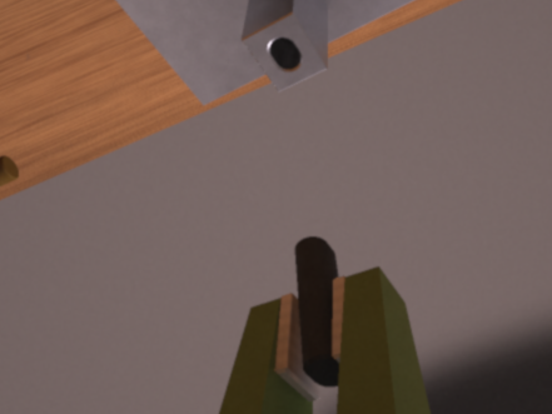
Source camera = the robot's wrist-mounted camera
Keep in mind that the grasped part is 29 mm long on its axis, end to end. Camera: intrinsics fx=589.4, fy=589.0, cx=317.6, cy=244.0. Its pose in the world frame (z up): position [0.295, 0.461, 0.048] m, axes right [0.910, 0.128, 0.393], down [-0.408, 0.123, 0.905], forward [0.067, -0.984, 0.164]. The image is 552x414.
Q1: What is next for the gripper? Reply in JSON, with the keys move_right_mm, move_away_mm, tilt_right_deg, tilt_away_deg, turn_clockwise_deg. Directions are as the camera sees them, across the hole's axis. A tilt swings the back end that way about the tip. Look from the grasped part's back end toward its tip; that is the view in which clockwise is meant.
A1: {"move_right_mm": -9.7, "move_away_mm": 0.1, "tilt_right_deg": -5, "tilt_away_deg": 6, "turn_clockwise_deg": 0}

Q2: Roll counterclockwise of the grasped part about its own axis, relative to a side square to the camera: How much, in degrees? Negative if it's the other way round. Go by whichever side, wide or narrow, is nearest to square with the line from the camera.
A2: 25

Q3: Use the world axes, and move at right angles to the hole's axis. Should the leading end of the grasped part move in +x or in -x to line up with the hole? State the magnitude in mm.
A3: -x, 9 mm

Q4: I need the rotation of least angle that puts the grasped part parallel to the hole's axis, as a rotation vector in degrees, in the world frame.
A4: [4, -3, 6]

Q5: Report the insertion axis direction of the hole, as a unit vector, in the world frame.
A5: [0.36, -0.74, -0.56]

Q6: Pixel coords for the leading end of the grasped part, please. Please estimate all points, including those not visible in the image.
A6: [315, 251]

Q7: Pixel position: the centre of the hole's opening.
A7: [285, 54]

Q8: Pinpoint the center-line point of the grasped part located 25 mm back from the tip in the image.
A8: [326, 354]

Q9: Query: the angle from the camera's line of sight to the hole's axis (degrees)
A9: 31°

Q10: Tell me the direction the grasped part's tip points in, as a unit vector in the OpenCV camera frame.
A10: [-0.08, -0.69, 0.72]

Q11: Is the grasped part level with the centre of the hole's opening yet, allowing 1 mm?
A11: no

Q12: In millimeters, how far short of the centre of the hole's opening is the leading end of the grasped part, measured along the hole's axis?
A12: 71 mm

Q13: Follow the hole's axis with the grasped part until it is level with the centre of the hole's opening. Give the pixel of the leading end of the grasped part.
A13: [320, 57]
